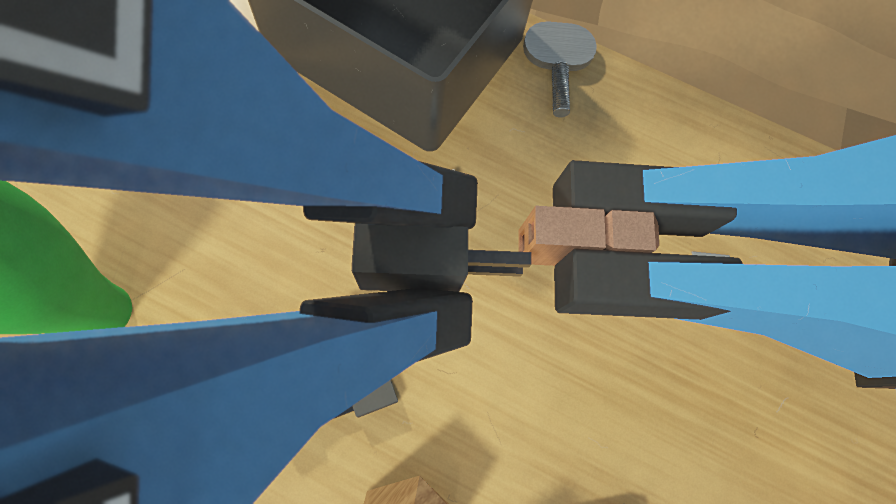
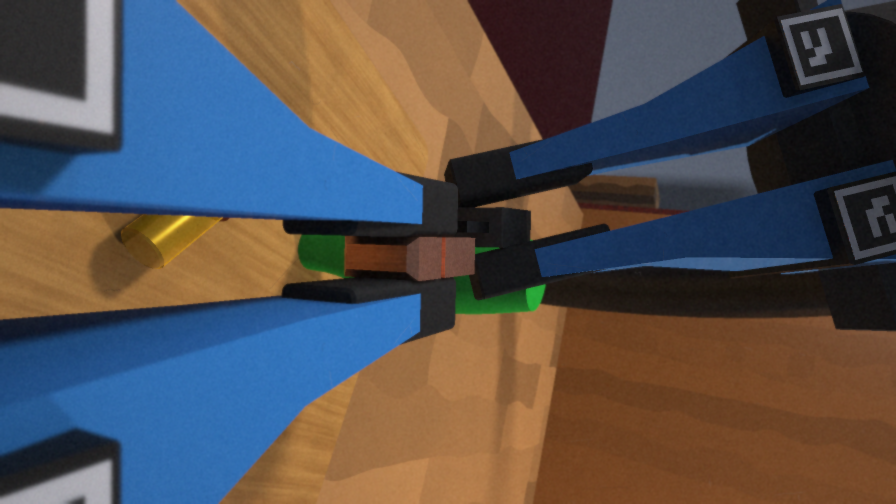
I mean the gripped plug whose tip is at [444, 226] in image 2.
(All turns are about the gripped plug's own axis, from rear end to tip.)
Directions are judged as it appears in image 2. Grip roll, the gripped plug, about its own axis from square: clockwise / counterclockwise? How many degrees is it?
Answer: 16.0 degrees clockwise
